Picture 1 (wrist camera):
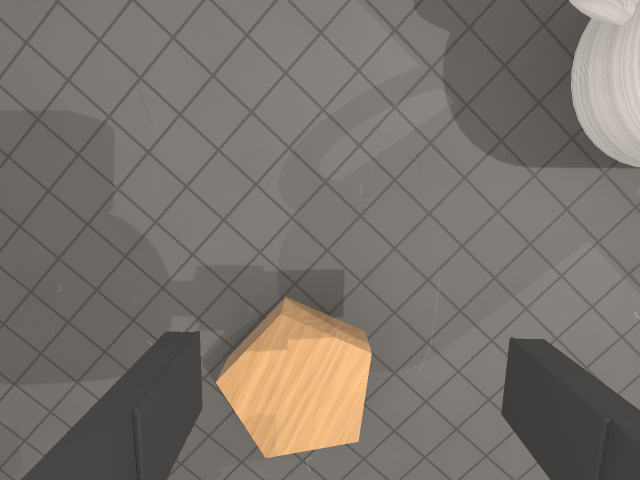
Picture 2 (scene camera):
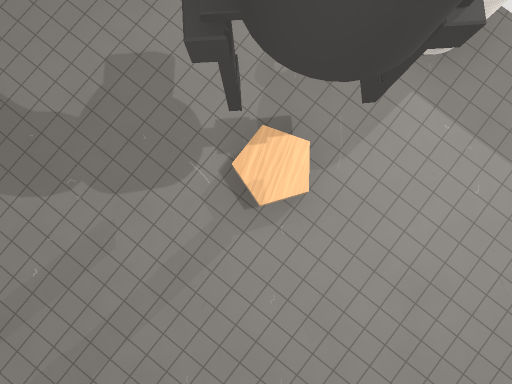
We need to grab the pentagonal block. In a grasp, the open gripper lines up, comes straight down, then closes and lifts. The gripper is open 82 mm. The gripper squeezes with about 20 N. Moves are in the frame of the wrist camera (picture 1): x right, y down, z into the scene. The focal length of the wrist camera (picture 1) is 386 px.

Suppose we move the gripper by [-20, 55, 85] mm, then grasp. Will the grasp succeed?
Yes

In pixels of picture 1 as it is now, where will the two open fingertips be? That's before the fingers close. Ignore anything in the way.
[213, 423] and [381, 426]

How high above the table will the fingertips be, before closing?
6 mm

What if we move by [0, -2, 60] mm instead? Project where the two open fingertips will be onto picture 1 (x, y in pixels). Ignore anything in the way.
[244, 317] and [437, 321]

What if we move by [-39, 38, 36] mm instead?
[125, 440] and [350, 445]

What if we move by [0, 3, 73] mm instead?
[250, 322] and [428, 326]
